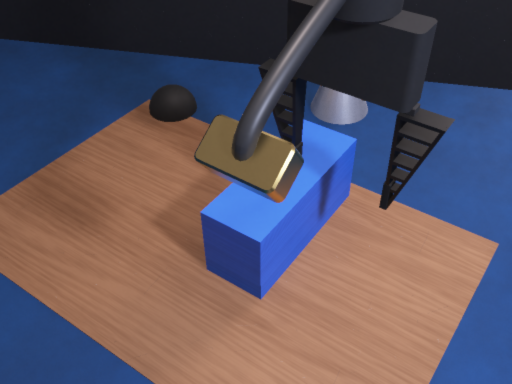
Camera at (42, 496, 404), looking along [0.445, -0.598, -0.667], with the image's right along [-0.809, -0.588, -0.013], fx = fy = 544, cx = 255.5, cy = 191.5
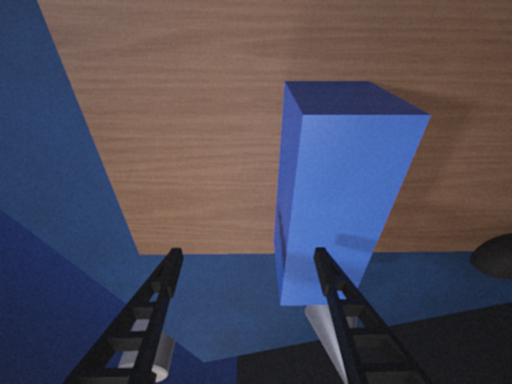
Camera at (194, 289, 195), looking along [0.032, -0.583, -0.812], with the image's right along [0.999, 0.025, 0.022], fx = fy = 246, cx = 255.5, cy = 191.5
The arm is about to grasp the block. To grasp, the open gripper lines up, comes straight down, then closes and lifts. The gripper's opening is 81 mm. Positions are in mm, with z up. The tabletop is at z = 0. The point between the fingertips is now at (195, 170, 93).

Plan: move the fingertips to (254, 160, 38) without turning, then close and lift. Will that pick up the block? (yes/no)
yes
